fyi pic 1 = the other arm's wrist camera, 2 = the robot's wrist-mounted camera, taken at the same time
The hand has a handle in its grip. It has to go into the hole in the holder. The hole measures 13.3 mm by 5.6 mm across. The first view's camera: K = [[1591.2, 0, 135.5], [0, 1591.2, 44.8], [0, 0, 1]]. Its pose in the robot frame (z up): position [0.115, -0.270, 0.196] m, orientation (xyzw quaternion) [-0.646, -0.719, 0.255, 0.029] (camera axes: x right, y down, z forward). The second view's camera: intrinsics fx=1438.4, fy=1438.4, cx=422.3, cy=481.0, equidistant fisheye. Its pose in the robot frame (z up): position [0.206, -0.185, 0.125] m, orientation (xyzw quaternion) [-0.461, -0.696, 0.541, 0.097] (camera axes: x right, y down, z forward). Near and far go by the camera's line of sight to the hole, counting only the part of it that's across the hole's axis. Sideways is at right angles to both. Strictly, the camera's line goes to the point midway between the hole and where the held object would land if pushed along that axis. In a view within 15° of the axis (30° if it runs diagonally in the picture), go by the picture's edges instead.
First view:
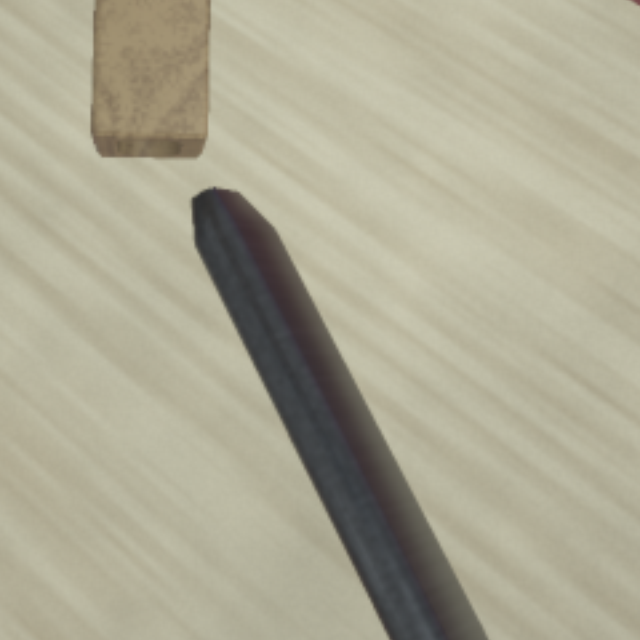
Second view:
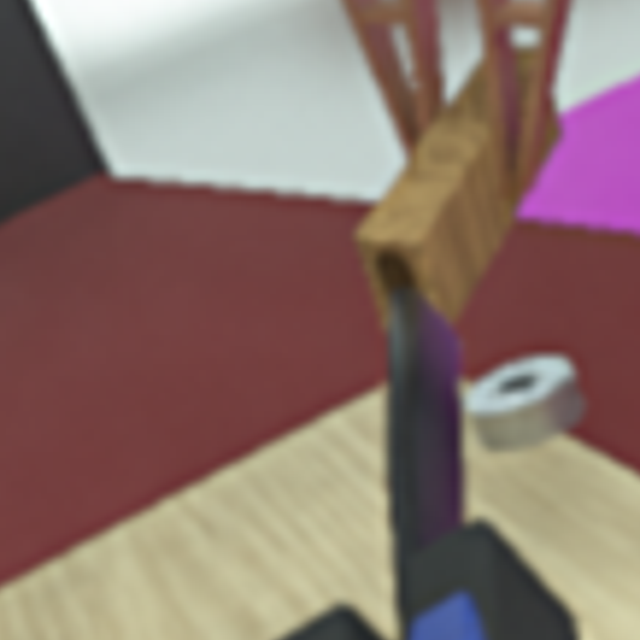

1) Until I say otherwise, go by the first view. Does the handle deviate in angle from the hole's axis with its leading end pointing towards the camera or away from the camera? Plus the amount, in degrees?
Away, 14 deg
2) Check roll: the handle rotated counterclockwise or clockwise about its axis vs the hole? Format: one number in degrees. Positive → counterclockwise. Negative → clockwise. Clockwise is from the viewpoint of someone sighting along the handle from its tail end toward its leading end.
27
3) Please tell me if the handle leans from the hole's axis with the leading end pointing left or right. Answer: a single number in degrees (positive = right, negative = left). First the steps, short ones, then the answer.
Leading end at (215, 196)
30 mm back along its center line: (382, 525)
If it were straight, that would be at (210, 560)
The difference has a component of 166.6 px right
At about 12.43 px/mm, that's 166.6 / 12.43 = 13.4 mm
Its tail end leans asin(13.4 / 30) = 27° that way, so its leading end points left
=> -27
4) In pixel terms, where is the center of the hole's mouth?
(149, 148)
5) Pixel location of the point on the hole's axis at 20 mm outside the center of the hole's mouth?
(143, 383)
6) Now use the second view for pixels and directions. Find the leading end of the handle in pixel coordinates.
(425, 309)
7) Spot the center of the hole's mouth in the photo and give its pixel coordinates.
(400, 288)
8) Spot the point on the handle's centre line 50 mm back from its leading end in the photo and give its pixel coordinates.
(425, 531)
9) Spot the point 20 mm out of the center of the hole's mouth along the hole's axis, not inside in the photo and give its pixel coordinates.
(335, 391)
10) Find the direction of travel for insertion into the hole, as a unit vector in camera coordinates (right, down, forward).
[0.40, -0.72, 0.56]
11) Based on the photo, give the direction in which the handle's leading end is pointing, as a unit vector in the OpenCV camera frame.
[0.00, -0.55, 0.84]
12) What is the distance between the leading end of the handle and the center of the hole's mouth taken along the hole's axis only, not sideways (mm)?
4.1 mm
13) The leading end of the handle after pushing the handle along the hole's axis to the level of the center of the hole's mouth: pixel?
(437, 288)
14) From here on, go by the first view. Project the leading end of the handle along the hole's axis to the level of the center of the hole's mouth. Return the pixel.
(216, 148)
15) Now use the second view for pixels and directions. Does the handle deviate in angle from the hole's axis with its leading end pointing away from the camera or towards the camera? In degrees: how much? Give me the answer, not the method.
Away, 27 deg
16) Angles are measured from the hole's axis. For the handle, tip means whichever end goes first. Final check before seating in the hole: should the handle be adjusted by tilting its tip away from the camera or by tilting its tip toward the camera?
It should be adjusted by tilting its tip 27° toward the camera.
